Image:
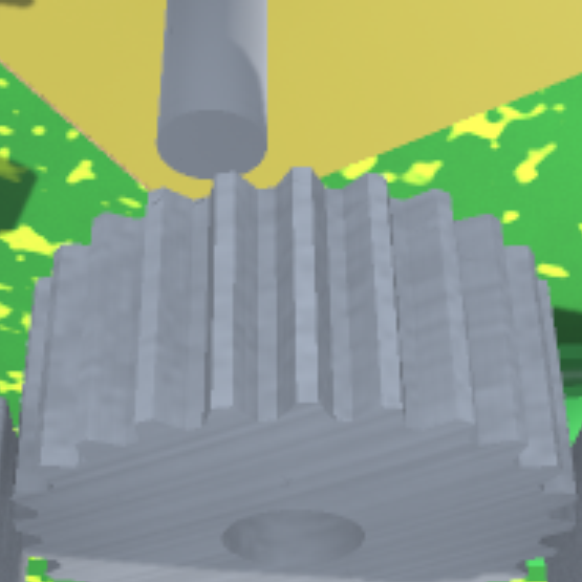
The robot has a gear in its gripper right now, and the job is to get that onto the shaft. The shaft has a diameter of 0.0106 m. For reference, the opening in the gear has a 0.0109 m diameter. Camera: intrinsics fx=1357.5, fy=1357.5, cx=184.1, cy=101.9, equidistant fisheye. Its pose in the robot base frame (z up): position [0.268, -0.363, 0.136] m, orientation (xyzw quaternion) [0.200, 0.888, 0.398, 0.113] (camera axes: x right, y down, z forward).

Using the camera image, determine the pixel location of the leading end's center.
(290,330)

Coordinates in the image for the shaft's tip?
(211,146)

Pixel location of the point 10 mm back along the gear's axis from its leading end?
(292,435)

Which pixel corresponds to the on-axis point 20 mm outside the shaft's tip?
(204,324)

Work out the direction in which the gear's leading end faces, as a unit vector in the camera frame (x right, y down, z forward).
[0.03, -0.75, 0.66]

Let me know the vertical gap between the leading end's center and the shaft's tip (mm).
22.1

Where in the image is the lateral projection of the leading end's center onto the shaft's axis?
(203,346)

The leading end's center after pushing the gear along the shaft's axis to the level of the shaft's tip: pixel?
(289,128)

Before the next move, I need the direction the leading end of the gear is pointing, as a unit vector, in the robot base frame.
[0.01, 0.00, -1.00]

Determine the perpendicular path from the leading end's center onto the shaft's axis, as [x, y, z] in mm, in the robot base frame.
[7.8, -0.5, 0.0]

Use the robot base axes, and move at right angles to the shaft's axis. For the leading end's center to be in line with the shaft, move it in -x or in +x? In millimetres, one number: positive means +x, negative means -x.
7.8

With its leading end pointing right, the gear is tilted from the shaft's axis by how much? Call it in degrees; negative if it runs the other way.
-1

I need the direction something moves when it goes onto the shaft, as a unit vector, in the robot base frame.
[0.00, 0.00, -1.00]

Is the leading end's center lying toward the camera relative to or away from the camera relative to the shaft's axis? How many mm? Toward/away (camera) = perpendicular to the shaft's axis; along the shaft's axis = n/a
2.8 mm toward

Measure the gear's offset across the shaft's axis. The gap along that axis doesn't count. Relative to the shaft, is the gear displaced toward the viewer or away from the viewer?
Toward the viewer
